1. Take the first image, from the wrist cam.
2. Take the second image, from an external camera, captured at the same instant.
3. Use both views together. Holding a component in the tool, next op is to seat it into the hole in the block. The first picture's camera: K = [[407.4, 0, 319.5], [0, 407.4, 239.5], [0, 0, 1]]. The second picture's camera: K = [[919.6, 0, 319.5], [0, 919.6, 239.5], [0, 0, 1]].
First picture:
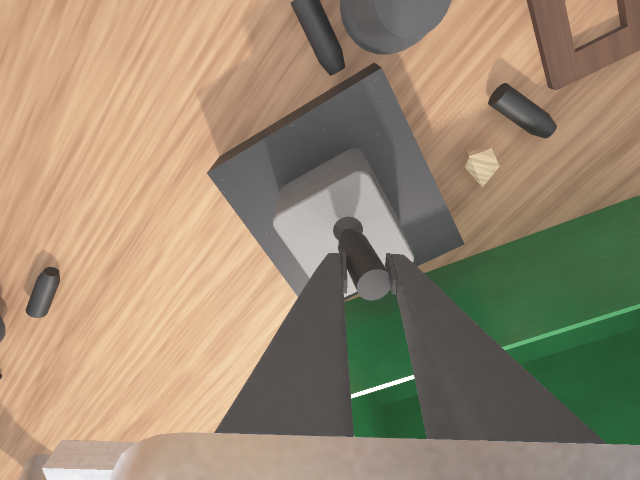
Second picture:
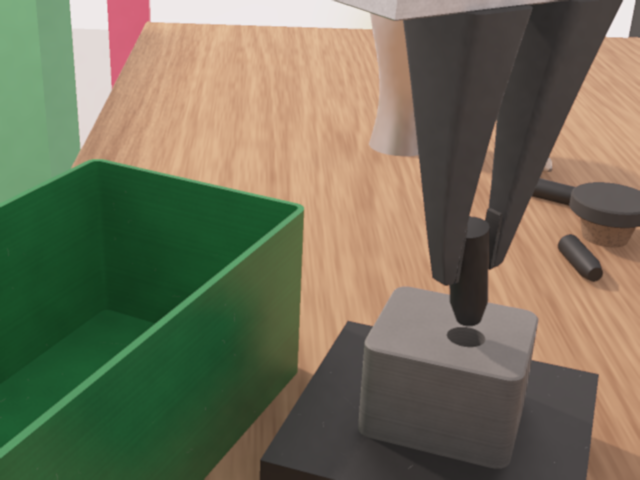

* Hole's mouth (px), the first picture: (348, 230)
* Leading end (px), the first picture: (348, 237)
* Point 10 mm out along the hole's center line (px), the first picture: (349, 241)
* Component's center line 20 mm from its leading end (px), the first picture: (361, 261)
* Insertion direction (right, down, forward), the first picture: [0.00, -0.47, 0.88]
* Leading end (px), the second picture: (468, 318)
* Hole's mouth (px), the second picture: (466, 336)
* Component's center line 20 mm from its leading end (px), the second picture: (468, 269)
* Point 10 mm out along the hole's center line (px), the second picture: (469, 310)
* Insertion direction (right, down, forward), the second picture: [-0.04, 0.90, 0.43]
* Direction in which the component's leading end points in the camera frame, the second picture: [0.09, 0.83, 0.54]
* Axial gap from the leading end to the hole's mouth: 7.0 mm
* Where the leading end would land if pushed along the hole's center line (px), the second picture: (466, 336)
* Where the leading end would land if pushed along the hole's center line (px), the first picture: (347, 230)
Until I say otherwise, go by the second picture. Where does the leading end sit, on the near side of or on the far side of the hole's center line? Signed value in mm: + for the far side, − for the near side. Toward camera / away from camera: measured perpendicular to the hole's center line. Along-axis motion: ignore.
0.1
